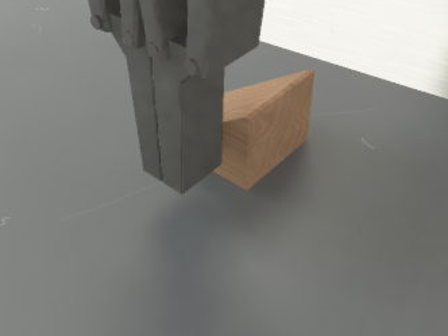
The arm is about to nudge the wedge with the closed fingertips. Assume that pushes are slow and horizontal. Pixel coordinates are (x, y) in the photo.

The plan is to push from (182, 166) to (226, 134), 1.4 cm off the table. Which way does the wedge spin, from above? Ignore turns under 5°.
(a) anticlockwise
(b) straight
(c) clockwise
b
